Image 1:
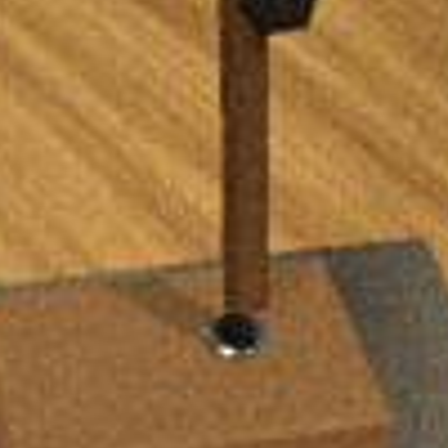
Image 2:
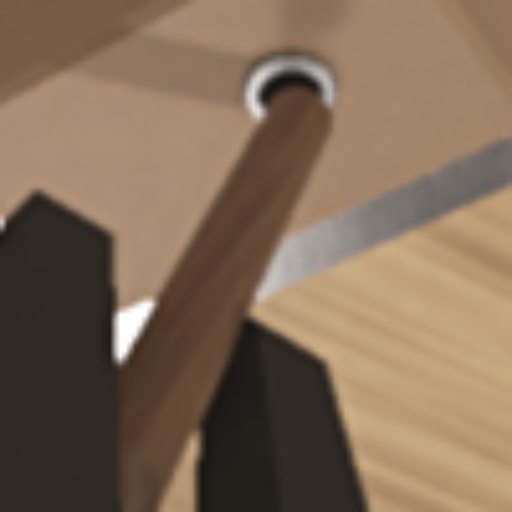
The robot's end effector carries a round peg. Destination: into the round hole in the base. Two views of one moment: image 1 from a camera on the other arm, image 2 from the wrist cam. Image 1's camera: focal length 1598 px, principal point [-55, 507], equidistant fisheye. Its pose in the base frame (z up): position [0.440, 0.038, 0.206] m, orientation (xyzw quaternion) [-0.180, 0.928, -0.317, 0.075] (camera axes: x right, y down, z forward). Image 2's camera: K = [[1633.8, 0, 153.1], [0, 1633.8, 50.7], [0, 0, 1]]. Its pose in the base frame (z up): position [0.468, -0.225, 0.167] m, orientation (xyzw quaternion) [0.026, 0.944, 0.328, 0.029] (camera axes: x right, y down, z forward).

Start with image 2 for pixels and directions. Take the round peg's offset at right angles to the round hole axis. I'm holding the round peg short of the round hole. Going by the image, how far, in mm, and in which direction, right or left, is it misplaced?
0.8 mm, right
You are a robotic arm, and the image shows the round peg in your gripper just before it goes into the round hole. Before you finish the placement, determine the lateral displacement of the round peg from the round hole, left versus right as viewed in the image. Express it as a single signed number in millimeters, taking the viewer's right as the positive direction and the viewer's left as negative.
+0.8 mm
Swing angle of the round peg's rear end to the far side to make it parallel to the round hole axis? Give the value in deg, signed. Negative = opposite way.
21
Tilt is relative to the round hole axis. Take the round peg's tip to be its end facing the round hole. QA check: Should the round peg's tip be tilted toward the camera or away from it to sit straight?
The tip should be tilted 21° toward the camera.
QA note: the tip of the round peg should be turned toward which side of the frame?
Left
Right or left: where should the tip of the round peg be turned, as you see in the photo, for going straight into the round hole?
left
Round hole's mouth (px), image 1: [236, 329]
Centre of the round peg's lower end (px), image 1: [246, 304]
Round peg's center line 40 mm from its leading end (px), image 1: [243, 25]
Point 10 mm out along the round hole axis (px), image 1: [244, 279]
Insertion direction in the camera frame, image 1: [0.03, 0.62, 0.79]
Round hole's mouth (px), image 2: [290, 95]
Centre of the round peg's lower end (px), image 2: [299, 119]
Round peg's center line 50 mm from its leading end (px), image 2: [169, 370]
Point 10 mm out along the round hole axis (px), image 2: [293, 164]
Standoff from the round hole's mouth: 0.0045 m
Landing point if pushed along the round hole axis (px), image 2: [298, 89]
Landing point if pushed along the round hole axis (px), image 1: [242, 327]
